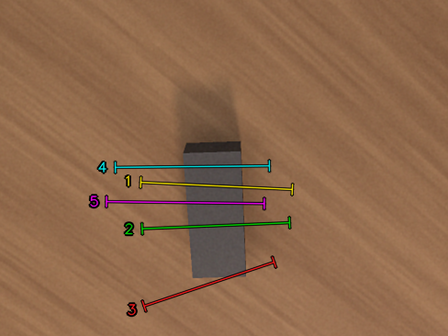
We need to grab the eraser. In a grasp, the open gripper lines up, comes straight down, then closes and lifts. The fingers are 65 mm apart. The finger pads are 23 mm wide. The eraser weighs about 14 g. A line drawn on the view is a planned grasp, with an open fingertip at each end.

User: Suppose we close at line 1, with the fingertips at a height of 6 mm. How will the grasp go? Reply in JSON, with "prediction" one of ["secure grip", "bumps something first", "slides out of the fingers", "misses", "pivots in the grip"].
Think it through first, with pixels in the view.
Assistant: Open fingertips: (140, 182) and (292, 189)
Way in: clear.
The fingers overlap it by 7 mm from their tips.
Width at the pads: 24 mm
Once gripped, the pads press on it head-on.
Weight: about 14 g
Center of mass: (216, 210), 12 mm horizontally from the middle of where it's gripped
The pads can hold that.
Answer: {"prediction": "secure grip"}
